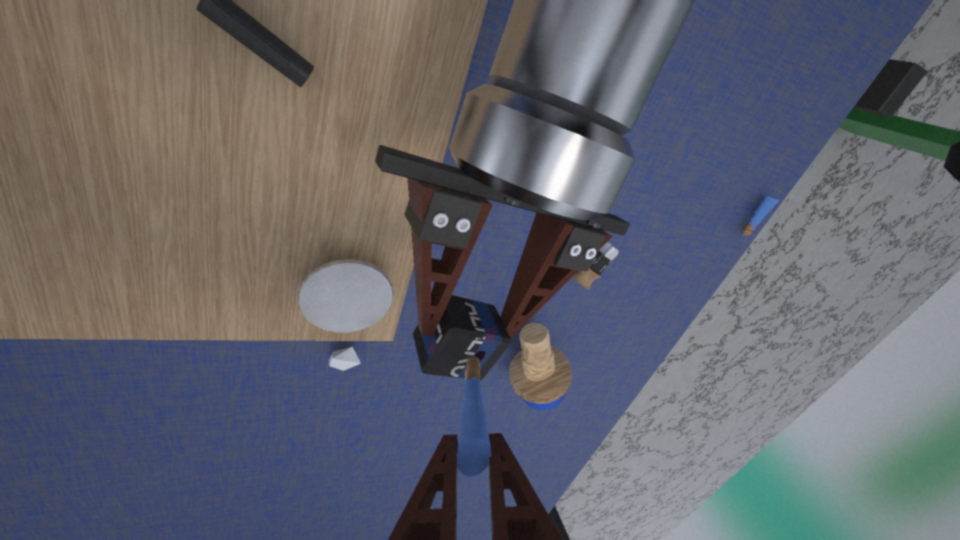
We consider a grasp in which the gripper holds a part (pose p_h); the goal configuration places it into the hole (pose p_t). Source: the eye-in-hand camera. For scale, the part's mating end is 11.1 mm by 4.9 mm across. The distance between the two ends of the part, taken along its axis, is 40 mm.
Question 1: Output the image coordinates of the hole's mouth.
[476, 360]
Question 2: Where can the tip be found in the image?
[472, 366]
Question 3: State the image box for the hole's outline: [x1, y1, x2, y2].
[466, 350, 485, 369]
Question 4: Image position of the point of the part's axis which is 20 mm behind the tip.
[472, 406]
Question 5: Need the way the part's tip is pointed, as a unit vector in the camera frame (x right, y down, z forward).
[-0.03, -0.47, 0.88]
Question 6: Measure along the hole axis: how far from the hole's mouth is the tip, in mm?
4.7 mm
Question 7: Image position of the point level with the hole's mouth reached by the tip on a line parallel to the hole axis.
[468, 357]
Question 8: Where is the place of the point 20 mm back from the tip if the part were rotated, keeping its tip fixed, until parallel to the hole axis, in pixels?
[488, 410]
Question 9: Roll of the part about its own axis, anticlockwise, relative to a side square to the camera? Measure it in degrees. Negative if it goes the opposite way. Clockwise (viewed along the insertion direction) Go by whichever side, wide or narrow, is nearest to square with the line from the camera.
-10
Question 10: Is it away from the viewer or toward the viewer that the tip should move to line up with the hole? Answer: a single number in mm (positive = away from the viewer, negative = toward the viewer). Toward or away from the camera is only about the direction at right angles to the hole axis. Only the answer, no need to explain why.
+3.6
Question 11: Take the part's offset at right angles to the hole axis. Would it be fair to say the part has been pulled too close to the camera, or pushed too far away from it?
pulled
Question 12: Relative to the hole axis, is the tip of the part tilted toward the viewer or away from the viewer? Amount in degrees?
15° away
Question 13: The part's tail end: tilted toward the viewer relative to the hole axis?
Yes
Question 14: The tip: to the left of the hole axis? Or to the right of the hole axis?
Left
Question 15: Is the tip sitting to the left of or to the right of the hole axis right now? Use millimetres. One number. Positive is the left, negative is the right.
+2.4
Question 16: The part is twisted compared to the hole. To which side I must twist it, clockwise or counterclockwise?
Clockwise
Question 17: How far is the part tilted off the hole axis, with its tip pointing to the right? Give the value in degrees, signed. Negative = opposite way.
+13
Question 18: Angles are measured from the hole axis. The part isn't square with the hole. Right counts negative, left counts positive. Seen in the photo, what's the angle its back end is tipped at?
13°
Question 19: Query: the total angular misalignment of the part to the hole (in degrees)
19
